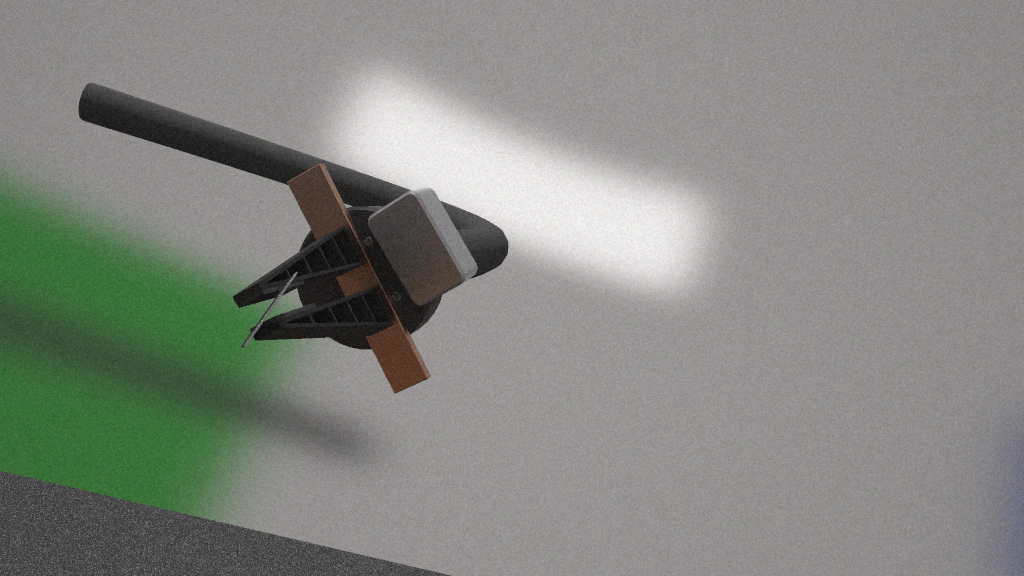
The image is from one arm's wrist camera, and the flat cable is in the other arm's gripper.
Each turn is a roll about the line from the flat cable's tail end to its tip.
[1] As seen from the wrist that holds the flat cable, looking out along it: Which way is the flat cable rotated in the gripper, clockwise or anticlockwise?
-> Clockwise
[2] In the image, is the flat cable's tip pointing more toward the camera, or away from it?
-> Toward
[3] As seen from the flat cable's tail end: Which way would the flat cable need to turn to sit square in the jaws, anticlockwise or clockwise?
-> Anticlockwise
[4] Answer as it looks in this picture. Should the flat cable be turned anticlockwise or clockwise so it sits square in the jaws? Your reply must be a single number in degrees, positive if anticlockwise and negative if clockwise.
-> -32
